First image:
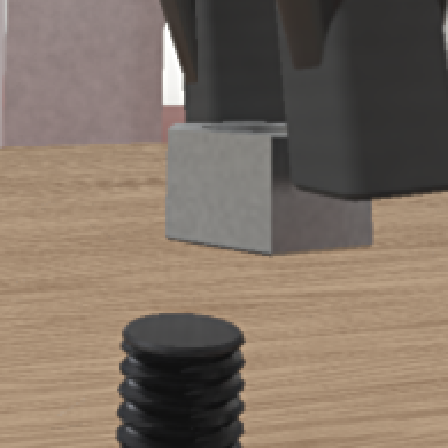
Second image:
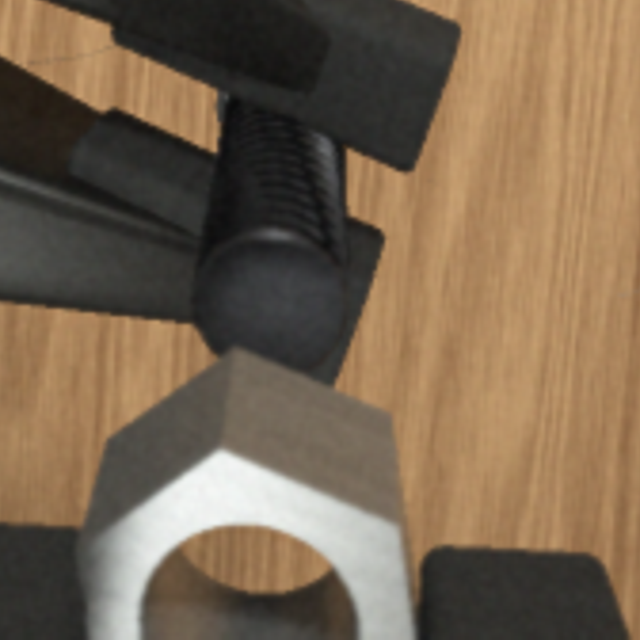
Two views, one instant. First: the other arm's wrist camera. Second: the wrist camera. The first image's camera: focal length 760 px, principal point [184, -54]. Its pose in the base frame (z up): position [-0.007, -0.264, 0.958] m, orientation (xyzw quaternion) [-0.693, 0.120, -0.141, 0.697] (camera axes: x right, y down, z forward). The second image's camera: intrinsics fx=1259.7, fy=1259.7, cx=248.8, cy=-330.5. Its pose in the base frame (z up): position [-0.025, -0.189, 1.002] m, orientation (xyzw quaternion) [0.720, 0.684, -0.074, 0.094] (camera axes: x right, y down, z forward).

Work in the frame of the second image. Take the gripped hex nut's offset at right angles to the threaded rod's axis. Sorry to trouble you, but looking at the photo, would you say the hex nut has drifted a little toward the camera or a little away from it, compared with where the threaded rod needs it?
away
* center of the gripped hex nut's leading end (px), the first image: [265, 232]
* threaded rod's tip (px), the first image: [183, 328]
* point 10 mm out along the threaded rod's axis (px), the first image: [187, 197]
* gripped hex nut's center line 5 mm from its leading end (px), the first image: [265, 170]
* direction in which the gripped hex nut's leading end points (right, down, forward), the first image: [-0.02, 0.98, -0.18]
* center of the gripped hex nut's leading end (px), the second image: [260, 501]
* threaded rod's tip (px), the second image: [269, 307]
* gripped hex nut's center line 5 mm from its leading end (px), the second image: [253, 571]
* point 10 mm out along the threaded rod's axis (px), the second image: [261, 421]
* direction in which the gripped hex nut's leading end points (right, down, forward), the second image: [0.08, -0.08, 0.99]
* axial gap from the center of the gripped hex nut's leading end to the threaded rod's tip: 7 mm
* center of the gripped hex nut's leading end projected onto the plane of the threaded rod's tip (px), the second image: [266, 413]
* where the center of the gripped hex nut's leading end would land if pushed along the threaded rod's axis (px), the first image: [264, 324]
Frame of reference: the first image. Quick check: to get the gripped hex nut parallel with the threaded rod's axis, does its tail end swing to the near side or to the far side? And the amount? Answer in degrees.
far side, 1°
